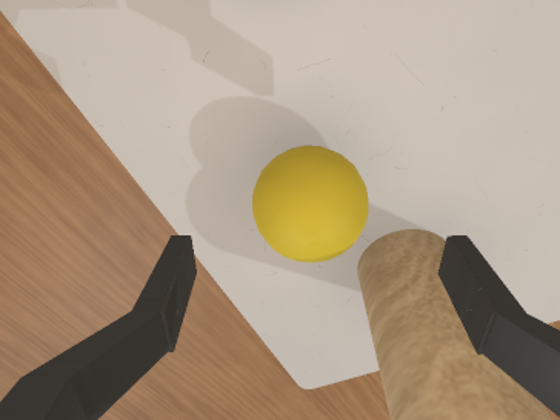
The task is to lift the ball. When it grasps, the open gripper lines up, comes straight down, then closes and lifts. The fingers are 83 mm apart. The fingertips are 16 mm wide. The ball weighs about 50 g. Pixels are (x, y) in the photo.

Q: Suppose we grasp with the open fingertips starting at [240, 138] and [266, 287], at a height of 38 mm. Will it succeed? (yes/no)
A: no
